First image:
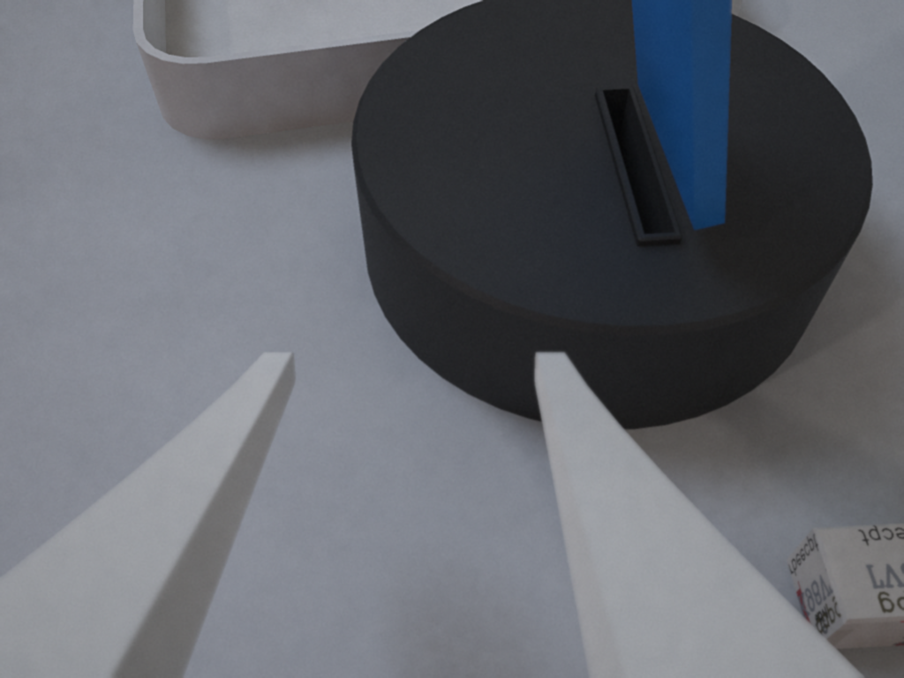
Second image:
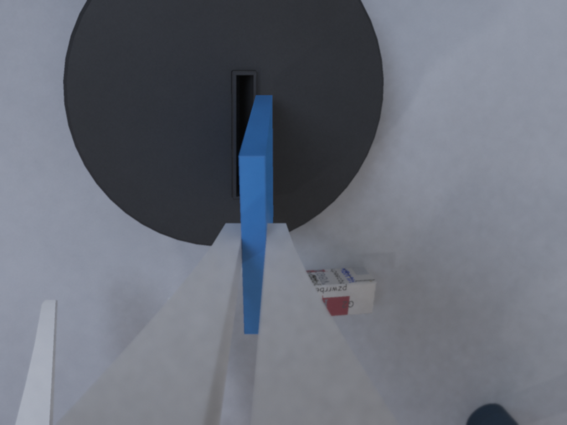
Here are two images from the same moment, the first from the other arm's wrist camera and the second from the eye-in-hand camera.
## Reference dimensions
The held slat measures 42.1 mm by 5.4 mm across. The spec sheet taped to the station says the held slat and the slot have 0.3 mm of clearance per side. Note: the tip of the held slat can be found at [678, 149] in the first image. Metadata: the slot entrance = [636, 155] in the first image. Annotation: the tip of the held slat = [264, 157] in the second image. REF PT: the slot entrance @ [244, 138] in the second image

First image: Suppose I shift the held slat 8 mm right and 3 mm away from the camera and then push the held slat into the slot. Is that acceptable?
No. That move goes the wrong way. Tilt the held slat's tail end 12° right and 5° away from the camera, pivoting on its leading end. Move the held slat 8 mm left and 3 mm away from the camera. Then push it straight in.
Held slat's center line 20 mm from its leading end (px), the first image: [675, 63]
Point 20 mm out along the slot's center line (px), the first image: [654, 72]
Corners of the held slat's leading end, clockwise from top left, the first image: [638, 85], [663, 78], [724, 223], [694, 231]
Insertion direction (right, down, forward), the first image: [0.00, 0.59, 0.81]
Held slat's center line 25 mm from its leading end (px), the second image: [262, 180]
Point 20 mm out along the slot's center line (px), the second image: [255, 153]
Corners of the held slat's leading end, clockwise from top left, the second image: [255, 95], [272, 95], [273, 215], [257, 215]
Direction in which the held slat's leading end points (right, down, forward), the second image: [0.00, -0.36, 0.93]
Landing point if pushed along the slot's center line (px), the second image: [261, 152]
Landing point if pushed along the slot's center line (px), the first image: [671, 172]
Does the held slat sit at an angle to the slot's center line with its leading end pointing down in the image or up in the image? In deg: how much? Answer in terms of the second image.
1° down
